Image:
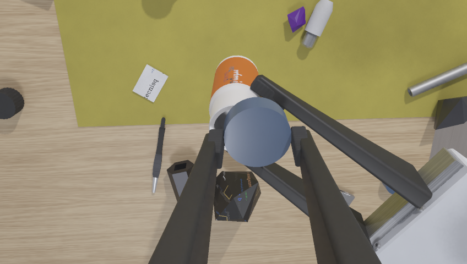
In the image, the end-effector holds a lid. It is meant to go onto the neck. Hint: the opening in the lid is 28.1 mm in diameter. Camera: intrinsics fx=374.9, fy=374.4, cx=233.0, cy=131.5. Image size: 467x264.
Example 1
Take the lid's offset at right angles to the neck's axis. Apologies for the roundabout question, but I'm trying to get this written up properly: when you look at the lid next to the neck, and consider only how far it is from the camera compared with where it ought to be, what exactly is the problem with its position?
It's too close to the camera
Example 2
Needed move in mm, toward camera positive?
-1.5 mm
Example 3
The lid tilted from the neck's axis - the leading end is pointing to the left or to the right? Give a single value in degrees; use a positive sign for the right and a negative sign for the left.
-2.1
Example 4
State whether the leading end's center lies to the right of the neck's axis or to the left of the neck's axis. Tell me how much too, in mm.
right, 9.9 mm
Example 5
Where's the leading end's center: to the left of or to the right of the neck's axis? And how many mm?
right, 9.9 mm
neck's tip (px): (235, 129)
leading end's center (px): (255, 126)
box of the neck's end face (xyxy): [209, 105, 261, 151]
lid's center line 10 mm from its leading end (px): (257, 136)
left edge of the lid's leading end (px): (224, 128)
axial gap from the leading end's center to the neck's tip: 0.7 mm
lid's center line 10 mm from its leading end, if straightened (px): (256, 136)
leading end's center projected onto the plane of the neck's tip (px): (255, 125)
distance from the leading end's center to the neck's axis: 10.0 mm
